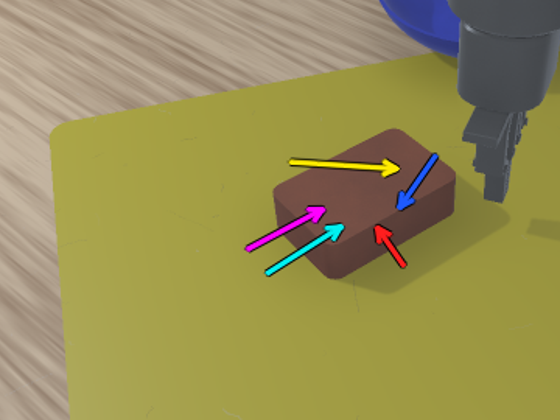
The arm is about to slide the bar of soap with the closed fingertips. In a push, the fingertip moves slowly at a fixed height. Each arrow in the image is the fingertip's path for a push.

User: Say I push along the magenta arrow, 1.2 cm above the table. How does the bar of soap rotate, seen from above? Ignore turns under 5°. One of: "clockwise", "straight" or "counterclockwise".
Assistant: clockwise
